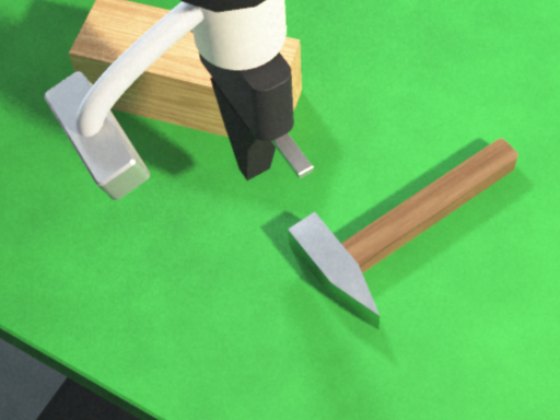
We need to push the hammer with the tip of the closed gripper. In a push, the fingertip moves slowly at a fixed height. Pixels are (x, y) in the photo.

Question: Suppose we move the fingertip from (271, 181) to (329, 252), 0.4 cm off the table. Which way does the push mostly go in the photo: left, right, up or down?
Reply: down

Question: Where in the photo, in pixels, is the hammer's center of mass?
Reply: (342, 258)

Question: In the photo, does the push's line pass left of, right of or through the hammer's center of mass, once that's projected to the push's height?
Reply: Through it

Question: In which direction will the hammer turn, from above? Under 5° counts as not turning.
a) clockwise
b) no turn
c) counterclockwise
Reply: b
